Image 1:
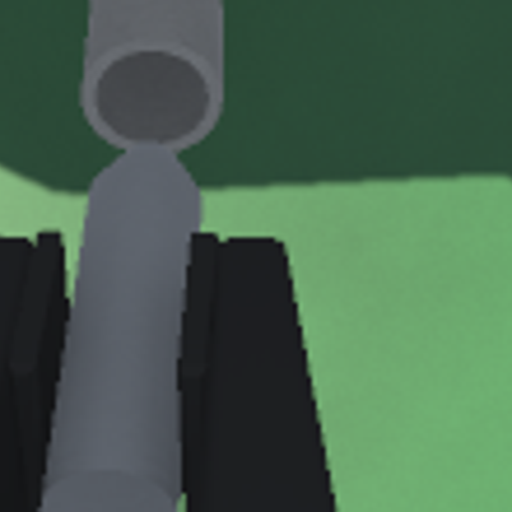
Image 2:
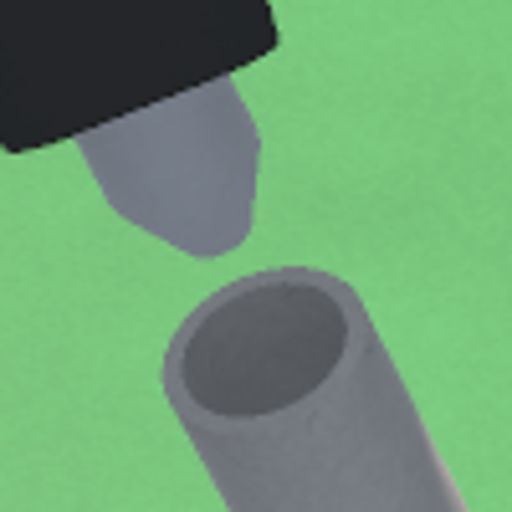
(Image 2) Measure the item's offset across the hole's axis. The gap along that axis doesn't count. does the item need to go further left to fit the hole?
yes
